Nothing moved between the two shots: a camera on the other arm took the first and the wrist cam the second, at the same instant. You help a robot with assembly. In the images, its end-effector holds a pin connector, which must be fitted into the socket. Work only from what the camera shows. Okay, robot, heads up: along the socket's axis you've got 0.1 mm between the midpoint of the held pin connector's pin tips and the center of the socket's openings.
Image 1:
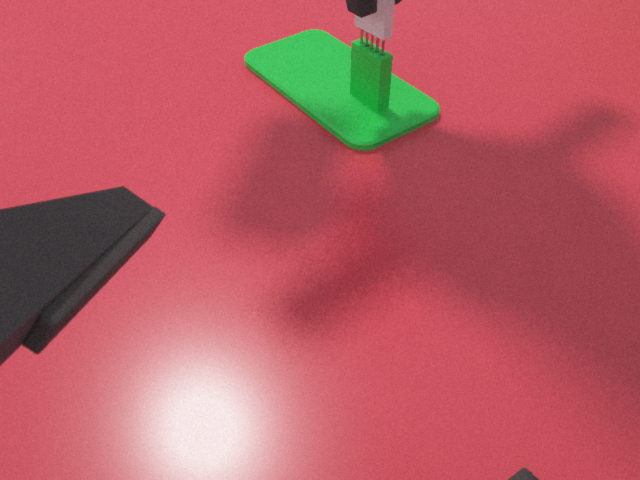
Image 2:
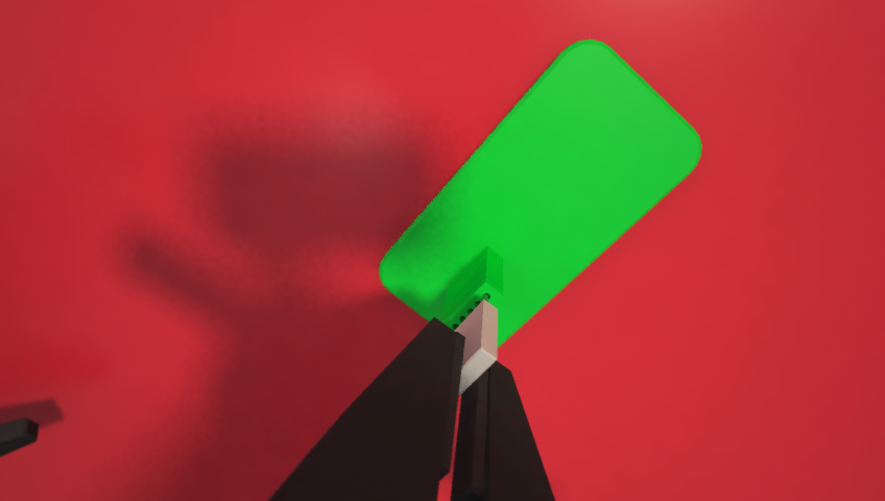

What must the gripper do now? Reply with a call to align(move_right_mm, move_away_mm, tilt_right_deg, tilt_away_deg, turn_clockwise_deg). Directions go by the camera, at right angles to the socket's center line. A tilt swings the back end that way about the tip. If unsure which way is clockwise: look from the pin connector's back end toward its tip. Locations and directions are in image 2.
align(-0.1, 0.1, 0, 0, 3)
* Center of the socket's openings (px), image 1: (371, 48)
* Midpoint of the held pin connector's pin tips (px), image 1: (371, 47)
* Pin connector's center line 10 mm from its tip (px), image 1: (373, 18)
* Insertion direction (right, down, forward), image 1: [0.01, 0.70, 0.72]
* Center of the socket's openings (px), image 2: (470, 312)
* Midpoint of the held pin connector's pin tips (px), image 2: (471, 312)
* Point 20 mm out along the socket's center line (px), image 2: (464, 368)
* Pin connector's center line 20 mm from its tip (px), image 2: (465, 368)
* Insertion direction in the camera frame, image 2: [0.10, -0.39, 0.91]
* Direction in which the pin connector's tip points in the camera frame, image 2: [0.10, -0.39, 0.91]
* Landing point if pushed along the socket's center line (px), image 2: (471, 311)
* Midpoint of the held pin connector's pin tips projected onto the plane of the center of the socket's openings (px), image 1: (371, 48)
